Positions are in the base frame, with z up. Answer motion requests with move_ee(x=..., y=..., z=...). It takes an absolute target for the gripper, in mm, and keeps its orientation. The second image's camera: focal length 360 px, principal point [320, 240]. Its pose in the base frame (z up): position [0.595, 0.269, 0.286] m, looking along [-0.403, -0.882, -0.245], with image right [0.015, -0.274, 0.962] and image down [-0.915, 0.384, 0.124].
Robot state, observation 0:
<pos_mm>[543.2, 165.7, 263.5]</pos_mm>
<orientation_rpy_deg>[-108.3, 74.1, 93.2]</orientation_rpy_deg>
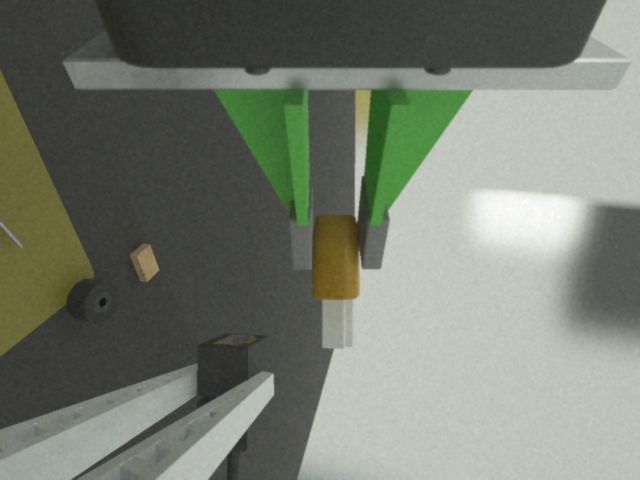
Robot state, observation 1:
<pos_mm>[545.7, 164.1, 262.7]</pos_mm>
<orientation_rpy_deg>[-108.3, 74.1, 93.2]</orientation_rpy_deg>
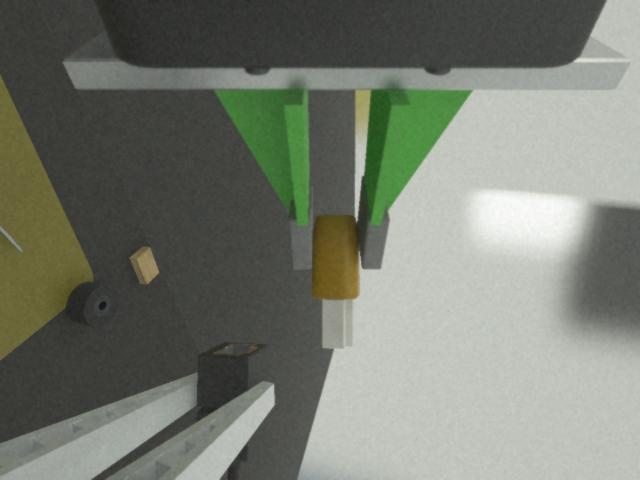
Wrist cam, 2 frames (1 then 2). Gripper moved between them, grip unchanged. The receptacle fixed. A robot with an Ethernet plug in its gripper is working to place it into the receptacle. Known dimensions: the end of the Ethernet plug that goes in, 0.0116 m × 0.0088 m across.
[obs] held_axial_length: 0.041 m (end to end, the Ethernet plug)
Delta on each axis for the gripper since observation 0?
[2.5, -1.6, -0.8]

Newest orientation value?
[-108.3, 74.1, 93.2]

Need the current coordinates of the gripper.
[545.7, 164.1, 262.7]
